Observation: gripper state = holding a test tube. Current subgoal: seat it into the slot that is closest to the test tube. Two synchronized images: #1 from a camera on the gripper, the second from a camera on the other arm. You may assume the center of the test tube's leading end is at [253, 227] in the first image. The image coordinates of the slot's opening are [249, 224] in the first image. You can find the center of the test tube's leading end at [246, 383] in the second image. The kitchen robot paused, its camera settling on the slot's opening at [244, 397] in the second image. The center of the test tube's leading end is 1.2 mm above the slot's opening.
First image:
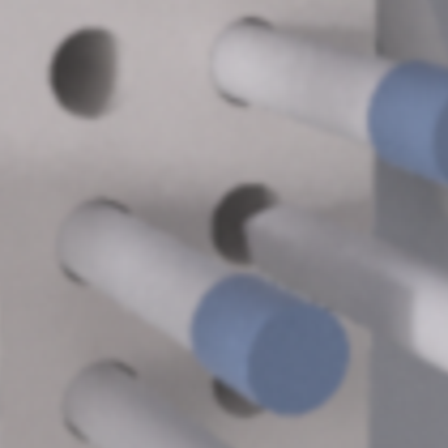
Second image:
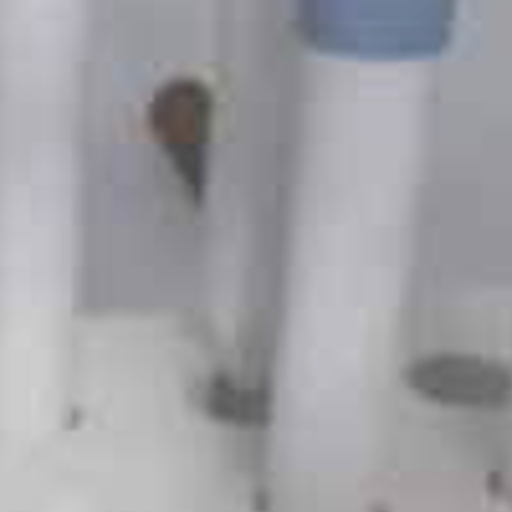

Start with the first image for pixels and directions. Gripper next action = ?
It's lined up and straight, so slide it straight in.
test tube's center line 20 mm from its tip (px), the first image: [334, 265]
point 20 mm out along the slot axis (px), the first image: [329, 263]
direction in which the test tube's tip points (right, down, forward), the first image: [-0.48, -0.29, 0.83]
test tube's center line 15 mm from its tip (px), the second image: [261, 210]
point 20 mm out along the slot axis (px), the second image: [265, 163]
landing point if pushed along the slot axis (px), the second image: [245, 397]
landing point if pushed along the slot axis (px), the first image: [249, 224]
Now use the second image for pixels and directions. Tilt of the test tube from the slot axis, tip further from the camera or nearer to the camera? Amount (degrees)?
0°
